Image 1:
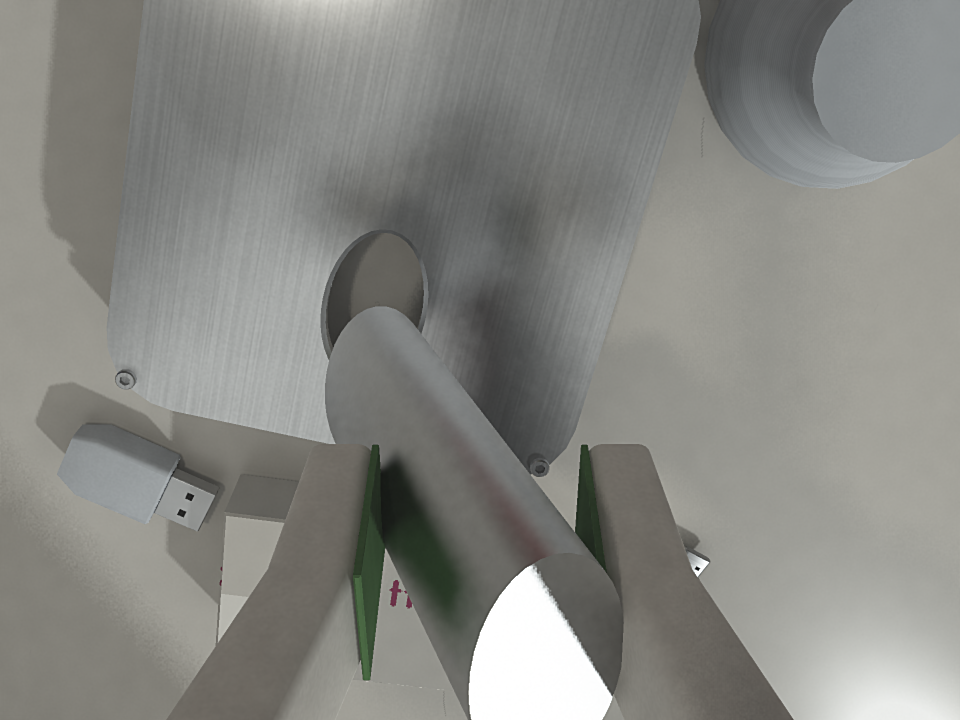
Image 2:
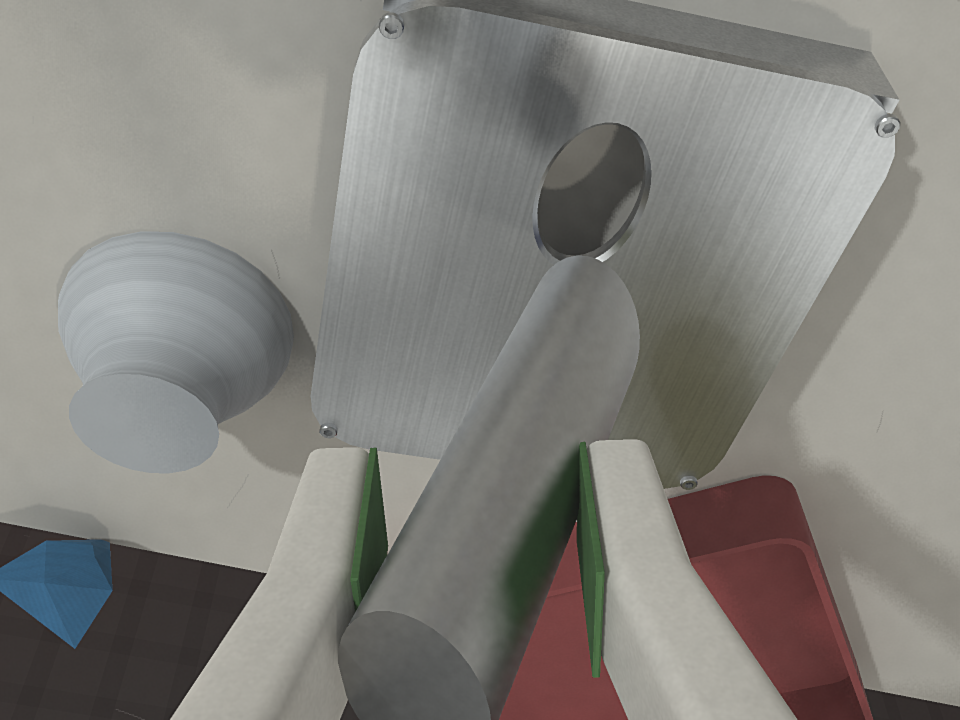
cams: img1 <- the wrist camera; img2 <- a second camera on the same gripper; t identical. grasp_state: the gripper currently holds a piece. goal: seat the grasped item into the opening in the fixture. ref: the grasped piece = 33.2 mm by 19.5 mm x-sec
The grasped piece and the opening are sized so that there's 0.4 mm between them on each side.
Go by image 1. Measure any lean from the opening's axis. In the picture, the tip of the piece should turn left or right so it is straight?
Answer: right
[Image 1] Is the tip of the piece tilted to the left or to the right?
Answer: The tip is tilted to the left.
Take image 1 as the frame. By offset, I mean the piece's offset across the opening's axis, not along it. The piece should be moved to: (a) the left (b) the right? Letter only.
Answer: a
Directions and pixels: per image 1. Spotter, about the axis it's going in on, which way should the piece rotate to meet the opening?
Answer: Clockwise
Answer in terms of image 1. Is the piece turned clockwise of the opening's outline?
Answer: No.
